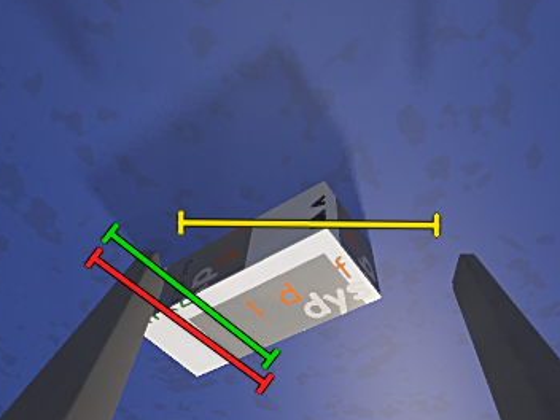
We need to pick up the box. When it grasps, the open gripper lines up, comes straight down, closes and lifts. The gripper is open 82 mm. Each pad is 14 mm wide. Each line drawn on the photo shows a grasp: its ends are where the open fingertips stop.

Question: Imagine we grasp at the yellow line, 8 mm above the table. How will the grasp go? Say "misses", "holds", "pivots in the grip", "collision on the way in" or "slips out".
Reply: slips out
